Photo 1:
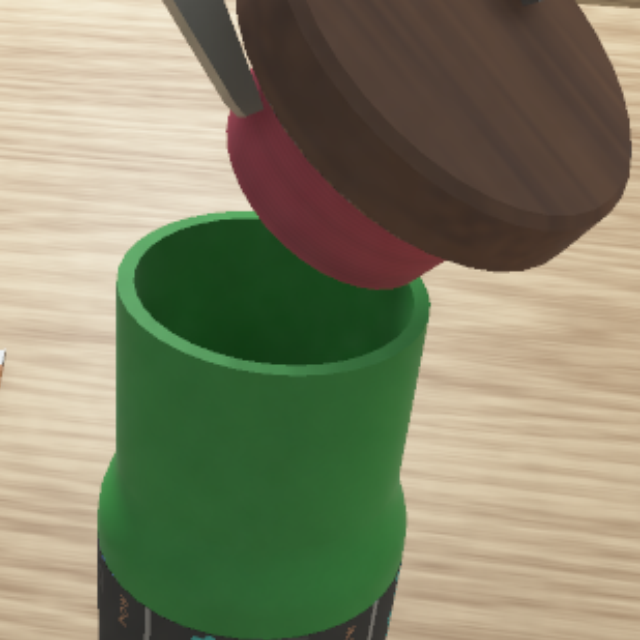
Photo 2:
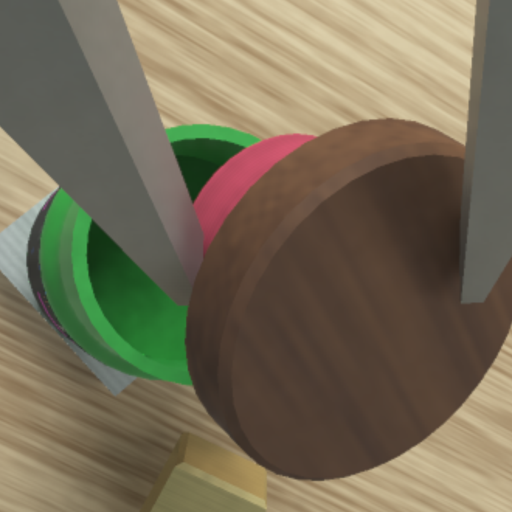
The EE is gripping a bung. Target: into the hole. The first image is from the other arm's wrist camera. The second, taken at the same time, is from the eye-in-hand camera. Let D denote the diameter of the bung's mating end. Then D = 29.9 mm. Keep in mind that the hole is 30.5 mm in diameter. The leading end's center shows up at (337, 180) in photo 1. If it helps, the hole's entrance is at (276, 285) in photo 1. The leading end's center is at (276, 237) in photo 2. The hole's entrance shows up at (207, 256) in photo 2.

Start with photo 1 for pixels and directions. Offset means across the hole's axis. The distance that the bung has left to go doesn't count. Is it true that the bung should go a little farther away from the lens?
No

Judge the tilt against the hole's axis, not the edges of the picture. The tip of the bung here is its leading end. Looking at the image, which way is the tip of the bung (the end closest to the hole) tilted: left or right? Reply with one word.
left

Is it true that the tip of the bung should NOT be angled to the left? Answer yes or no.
yes

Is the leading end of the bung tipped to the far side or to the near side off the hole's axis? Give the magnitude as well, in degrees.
19° to the far side

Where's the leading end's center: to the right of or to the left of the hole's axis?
right
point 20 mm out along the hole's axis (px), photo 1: (293, 109)
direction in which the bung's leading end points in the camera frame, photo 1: [-0.57, 0.40, 0.72]
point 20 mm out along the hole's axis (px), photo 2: (240, 254)
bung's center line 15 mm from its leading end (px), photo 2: (346, 291)
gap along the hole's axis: 11.0 mm
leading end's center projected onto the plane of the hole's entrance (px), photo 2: (256, 239)
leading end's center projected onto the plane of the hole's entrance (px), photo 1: (326, 271)
